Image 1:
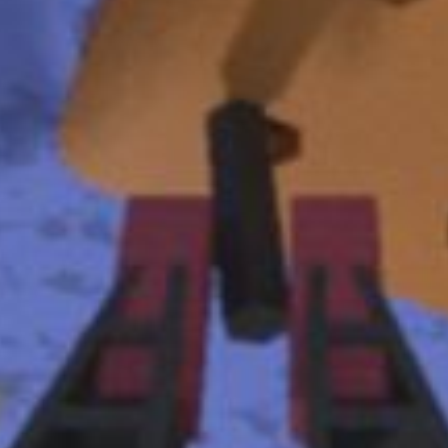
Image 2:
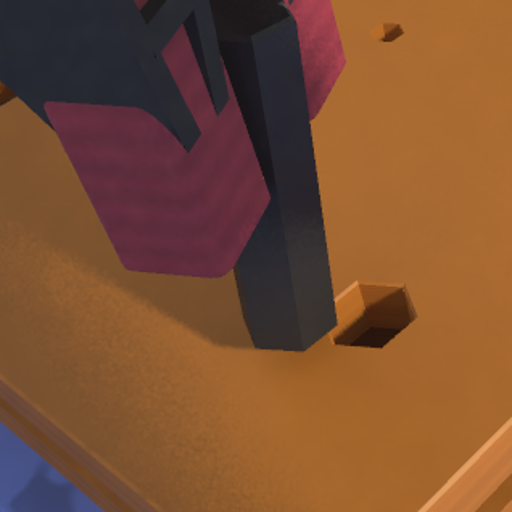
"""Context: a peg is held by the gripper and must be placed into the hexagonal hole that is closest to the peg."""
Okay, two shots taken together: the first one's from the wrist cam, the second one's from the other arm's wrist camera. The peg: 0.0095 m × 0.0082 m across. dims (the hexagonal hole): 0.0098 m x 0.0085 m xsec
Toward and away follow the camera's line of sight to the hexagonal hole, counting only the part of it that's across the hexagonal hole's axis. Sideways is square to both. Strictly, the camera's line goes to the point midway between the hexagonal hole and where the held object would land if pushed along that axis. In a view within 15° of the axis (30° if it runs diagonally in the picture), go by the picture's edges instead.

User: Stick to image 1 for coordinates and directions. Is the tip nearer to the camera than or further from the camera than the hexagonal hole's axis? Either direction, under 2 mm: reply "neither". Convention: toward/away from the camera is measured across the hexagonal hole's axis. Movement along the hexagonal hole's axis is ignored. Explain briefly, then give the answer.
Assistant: Image 1: tip at [237, 119], hexagonal hole at [271, 143]
Image 2: tip at [291, 324], hexagonal hole at [369, 313]
Let g be the gap along the axis, d the offset away from image 1's camera, and s the offset to the right in image 1
s ≈ -5.0 mm
In image 1 it looks -2.9 mm out along the axis: 0.67 g + 0.75 d + 0.02 s = -2.9
In image 2 it looks 1.0 mm out along the axis: 0.69 g - 0.4 d + 0.6 s = 1.0
Solving: g = 2.4 mm, d = -5.9 mm
So: Nearer
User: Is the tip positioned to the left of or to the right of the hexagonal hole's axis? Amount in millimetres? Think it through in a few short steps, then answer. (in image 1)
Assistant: Tip at [237, 119], hexagonal hole at [271, 143]
Gap along the axis ≈ 2.3 mm
Pushed straight in, it lands at [238, 108]
Its miss has a component of 35.2 px to the left
Scale that way ≈ 7.08 px/mm
Offset = 35.2 / 7.08 = 5.0 mm
So: Left, 5.0 mm
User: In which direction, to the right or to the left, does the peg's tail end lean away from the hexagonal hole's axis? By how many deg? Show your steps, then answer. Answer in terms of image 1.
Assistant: Tip at [237, 119]
30 mm back along its center line: [255, 294]
If it were straight, that would be at [223, 285]
The difference has a component of 31.8 px to the right
At about 8.39 px/mm, that's 31.8 / 8.39 = 3.8 mm
Its tail end leans asin(3.8 / 30) = 7° that way, so its tip points to the left
So: Right, 7°
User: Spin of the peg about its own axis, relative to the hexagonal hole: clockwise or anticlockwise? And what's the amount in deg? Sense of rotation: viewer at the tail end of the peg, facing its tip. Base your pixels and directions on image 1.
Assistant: Anticlockwise, 5°
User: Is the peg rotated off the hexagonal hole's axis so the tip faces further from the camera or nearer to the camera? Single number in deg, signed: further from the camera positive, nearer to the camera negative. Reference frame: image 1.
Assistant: -3
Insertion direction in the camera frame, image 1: [0.01, -0.74, 0.67]
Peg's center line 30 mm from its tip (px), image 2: [245, 62]
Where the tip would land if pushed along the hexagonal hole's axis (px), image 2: [296, 339]
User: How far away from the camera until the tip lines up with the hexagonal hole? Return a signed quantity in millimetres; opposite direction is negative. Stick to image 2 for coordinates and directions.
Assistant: 0.5
